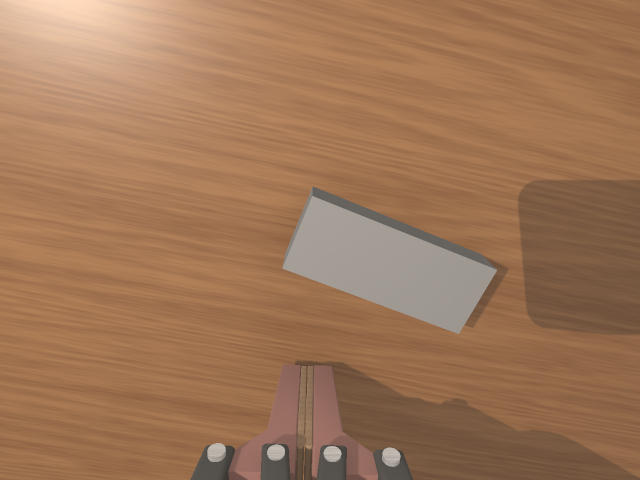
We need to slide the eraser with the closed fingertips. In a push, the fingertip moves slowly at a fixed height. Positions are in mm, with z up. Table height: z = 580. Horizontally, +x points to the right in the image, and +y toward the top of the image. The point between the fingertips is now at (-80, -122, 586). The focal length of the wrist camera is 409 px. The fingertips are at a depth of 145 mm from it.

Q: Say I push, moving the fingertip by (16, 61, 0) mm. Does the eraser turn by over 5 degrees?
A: Yes

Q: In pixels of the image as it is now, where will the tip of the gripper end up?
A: (355, 215)

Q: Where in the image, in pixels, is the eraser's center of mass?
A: (386, 260)

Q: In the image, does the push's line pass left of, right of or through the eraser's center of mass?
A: Left of it

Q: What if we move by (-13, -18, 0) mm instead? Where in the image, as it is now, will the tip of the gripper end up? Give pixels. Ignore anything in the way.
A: (271, 422)
